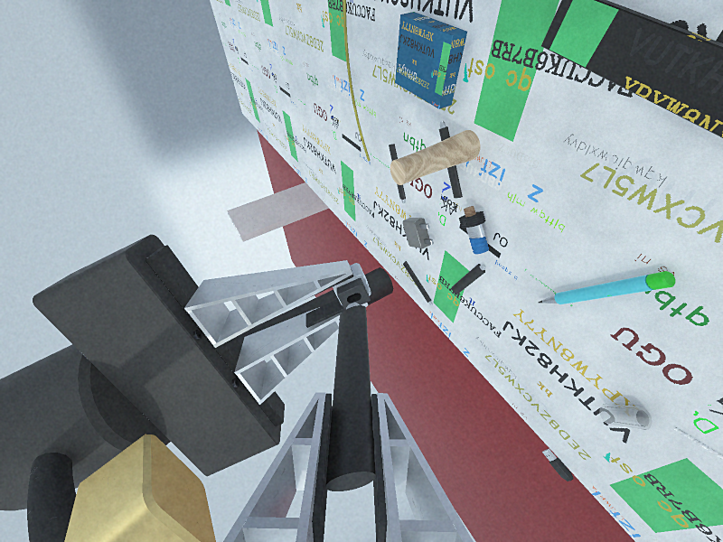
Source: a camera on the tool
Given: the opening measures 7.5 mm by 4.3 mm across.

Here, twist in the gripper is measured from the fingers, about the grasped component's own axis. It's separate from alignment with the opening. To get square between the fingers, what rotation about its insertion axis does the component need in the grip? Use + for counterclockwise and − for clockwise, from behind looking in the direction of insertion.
-25°

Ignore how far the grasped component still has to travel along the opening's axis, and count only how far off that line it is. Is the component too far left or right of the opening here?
left

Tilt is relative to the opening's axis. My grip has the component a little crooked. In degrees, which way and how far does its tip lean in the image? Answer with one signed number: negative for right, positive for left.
-7°

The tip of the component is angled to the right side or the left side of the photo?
It is angled to the right side.

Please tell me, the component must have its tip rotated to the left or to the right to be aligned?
To the left.

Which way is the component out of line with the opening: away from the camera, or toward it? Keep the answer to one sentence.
It is out of line toward the camera.

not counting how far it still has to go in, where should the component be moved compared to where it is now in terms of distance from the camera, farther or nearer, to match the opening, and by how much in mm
farther, 2.1 mm

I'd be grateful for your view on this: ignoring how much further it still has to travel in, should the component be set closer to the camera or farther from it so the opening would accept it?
farther
